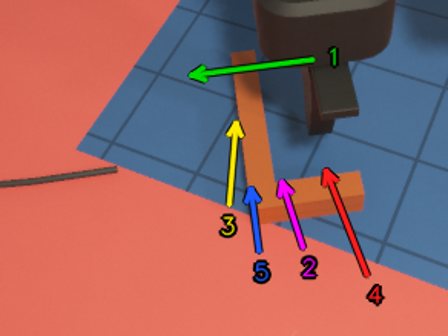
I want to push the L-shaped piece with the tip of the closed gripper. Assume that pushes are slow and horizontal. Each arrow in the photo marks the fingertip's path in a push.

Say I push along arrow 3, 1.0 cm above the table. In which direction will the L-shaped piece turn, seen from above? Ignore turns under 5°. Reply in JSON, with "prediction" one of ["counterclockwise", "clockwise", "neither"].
{"prediction": "neither"}
